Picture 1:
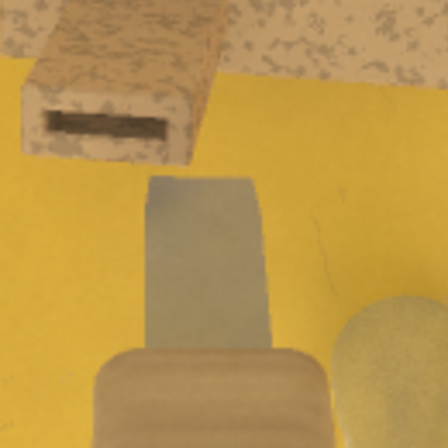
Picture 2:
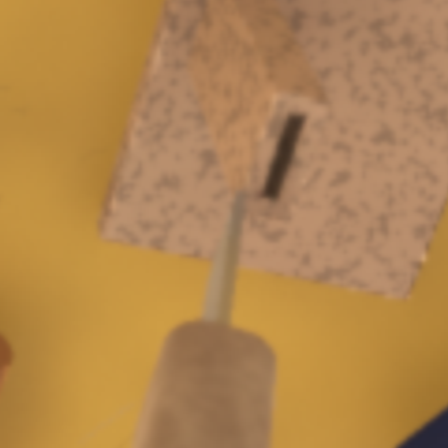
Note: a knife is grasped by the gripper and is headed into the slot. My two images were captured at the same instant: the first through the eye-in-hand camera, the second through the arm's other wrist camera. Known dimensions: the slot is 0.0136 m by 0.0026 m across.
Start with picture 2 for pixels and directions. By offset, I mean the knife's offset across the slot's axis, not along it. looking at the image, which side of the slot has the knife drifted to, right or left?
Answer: left
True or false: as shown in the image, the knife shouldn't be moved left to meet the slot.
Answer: True
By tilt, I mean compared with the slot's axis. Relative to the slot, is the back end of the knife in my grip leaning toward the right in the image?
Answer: No
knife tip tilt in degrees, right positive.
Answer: 13.2
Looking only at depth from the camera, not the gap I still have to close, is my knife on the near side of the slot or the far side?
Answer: It's on the far side.
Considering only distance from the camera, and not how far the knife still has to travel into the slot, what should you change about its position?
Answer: Move it closer to the camera
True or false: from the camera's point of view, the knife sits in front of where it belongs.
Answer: False
